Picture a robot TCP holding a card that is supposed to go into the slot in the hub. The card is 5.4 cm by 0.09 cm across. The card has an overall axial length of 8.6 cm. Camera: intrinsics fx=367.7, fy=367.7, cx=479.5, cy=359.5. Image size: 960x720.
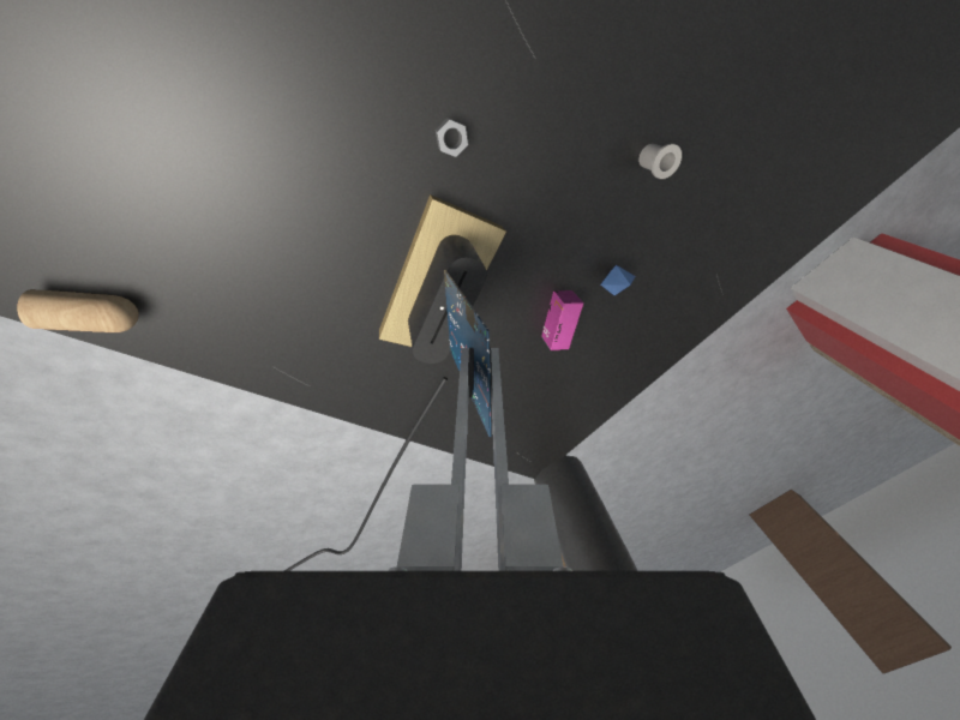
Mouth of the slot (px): (447, 309)
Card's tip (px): (448, 313)
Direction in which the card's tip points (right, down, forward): [-0.27, -0.48, 0.84]
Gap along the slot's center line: 6 mm
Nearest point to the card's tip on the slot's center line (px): (449, 314)
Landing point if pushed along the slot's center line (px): (446, 308)
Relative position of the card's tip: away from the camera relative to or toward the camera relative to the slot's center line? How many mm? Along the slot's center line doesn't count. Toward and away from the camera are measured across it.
Toward, 1 mm
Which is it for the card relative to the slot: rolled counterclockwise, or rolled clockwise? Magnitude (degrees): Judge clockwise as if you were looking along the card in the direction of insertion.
Counterclockwise, 26°
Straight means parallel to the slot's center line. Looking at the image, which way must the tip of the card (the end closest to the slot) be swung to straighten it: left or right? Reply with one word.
right
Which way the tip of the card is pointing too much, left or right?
It points too much to the left.
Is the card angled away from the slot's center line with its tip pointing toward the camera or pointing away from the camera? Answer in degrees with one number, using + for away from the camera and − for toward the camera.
9
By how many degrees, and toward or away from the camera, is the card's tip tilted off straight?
9 degrees, away from the camera.
